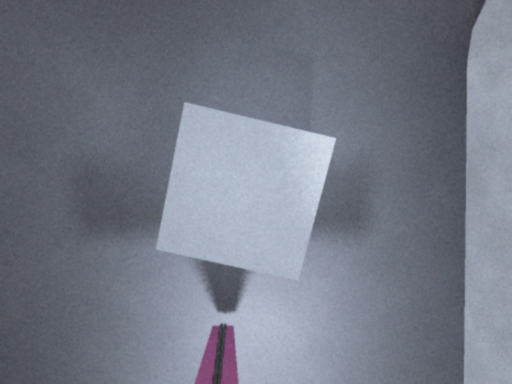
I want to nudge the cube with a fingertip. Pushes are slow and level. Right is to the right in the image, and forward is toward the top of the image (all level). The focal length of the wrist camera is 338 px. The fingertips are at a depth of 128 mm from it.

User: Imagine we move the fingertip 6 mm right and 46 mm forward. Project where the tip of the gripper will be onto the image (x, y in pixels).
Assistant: [239, 219]

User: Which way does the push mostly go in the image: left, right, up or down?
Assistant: up

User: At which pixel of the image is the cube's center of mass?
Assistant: [245, 184]

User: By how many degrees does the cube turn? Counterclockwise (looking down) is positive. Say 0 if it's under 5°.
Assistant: 0
